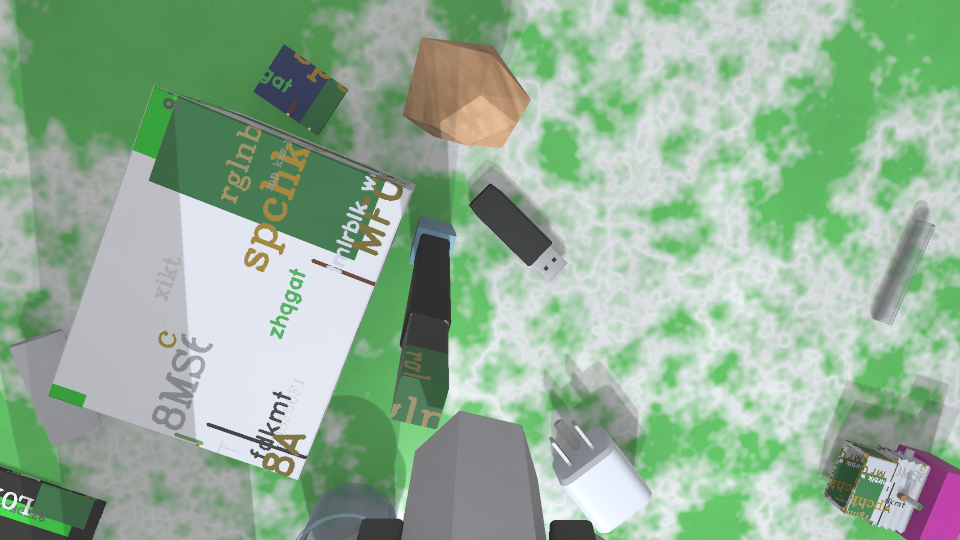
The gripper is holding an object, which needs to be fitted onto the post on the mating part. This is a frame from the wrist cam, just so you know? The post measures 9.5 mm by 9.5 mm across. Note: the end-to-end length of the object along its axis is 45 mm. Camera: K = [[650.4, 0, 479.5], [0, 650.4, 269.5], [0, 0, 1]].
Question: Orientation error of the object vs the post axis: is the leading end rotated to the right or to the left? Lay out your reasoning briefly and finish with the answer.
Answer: Leading end at (476, 464)
10 mm back along its center line: (476, 499)
If it were straight, that would be at (479, 498)
The difference has a component of 3.1 px to the left
At about 6.14 px/mm, that's 3.1 / 6.14 = 0.5 mm
Its back end leans asin(0.5 / 10) = 3° that way, so its leading end points to the right
=> Right

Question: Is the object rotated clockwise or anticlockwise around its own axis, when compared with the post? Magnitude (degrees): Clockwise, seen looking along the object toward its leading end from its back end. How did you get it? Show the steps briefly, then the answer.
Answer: Across its leading end, its midline runs from (419, 451) to (533, 477)
Matched to the post, that would run from (419, 450) to (533, 478)
So it's rolled about 1° anticlockwise
=> 1 deg anticlockwise

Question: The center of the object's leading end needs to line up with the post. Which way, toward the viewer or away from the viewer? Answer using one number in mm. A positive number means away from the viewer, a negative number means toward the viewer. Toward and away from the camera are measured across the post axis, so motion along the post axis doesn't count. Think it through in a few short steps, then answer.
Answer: Leading end at (476, 464), post at (419, 402)
Gap along the axis ≈ 11.9 mm
Pushed straight on, it lands at (474, 430)
Its miss has a component of 28.7 px away from the viewer
Scale that way ≈ 4.68 px/mm
Offset = 28.7 / 4.68 = 6.1 mm
=> -6.1
